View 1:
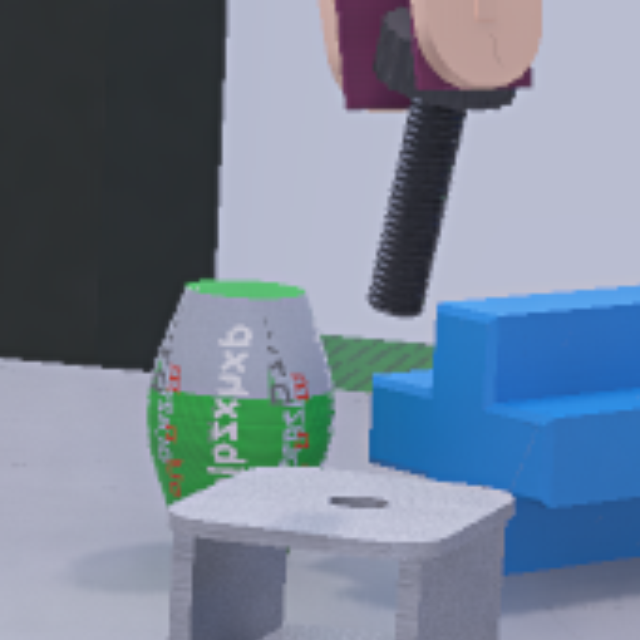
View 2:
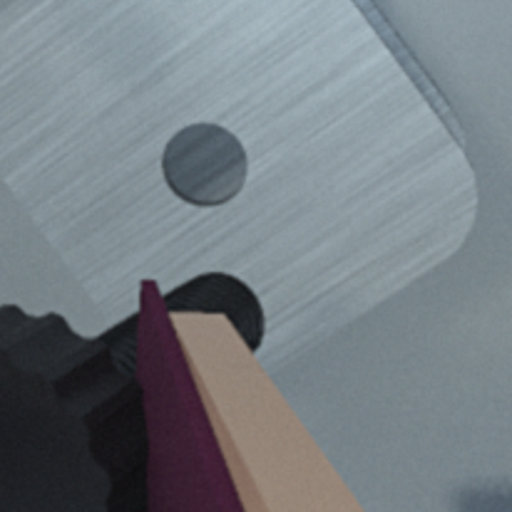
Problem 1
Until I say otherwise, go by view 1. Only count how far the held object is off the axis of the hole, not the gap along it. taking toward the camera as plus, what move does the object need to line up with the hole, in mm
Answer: +7.9 mm

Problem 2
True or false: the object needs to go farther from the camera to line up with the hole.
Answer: False

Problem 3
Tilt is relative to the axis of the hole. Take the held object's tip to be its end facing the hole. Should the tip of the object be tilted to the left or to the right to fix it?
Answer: The tip should be tilted to the right.

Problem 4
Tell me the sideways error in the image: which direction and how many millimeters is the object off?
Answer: Right, 3.4 mm

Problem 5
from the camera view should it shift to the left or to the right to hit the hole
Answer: to the left

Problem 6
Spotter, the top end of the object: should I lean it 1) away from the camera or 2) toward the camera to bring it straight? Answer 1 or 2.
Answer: 1

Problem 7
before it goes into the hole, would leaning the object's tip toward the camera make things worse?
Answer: no

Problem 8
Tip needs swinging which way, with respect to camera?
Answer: Toward the camera.
